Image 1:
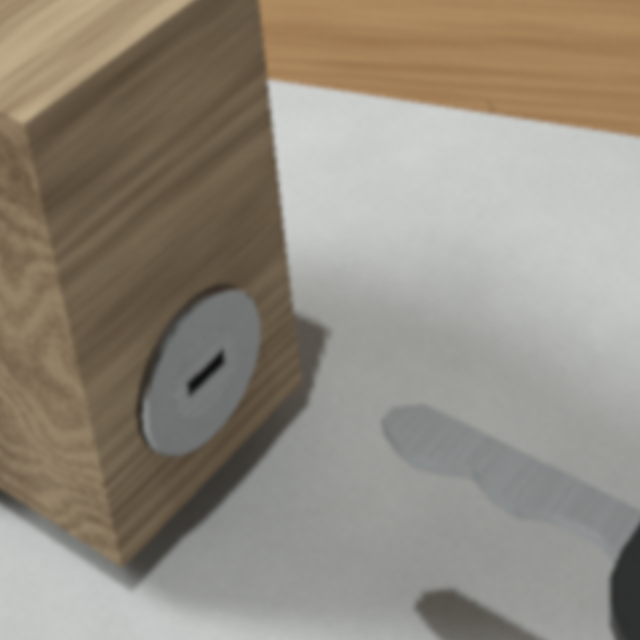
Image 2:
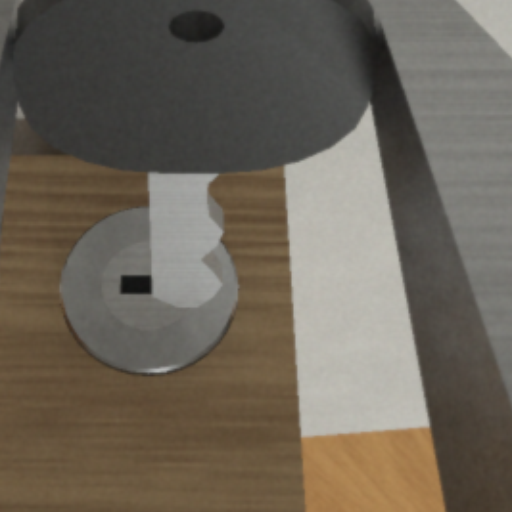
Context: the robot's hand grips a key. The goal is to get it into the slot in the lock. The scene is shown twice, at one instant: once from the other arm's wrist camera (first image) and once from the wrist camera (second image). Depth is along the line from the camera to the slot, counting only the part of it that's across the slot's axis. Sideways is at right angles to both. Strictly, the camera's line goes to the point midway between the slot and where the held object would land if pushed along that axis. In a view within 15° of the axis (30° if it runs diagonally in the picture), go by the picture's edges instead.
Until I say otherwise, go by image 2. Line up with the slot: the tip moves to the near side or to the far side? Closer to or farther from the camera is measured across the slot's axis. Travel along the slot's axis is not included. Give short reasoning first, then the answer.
Image 2: tip at (187, 297), slot at (148, 284)
Image 1: tip at (387, 420), slot at (206, 373)
Let g be the gap along the axis, d the offset away from image 2's camera, and s the offset to the right in image 2
s ≈ 4.8 mm
In image 2 it looks -1.5 mm out along the axis: 0.39 g + 0.92 d - 0.03 s = -1.5
In image 1 it looks 22.3 mm out along the axis: 0.86 g + 0.42 d - 0.28 s = 22.3
Solving: g = 35.6 mm, d = -16.6 mm
Answer: Far side

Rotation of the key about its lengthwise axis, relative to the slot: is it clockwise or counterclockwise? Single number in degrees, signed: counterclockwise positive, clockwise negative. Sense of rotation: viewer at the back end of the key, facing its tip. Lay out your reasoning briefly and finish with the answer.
Across its tip, its midline runs from (177, 297) to (197, 297)
Matched to the slot, that would run from (177, 297) to (197, 297)
So it's rolled about 0°
Answer: 0

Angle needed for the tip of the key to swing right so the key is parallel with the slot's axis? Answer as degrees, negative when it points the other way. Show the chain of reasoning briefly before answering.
Tip at (187, 297)
50 mm back along its center line: (195, 43)
If it were straight, that would be at (195, 43)
The difference has a component of 0.0 px left
At about 13.09 px/mm, that's 0.0 / 13.09 = 0.0 mm
Its back end leans asin(0.0 / 50) = 0° that way
Answer: 0
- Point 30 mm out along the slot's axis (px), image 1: (379, 465)
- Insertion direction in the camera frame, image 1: [-0.77, -0.27, 0.58]
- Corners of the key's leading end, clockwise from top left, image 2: (177, 286), (197, 286), (197, 307), (177, 307)
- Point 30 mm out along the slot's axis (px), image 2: (145, 188)
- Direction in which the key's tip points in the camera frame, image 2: [0.00, 0.56, 0.83]
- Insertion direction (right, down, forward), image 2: [0.00, 0.56, 0.83]
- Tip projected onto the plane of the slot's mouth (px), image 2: (184, 397)
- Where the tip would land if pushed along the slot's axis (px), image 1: (168, 308)

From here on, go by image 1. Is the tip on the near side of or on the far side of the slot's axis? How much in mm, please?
Near side, 16.4 mm

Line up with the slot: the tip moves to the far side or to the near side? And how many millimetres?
Far side, 16.4 mm
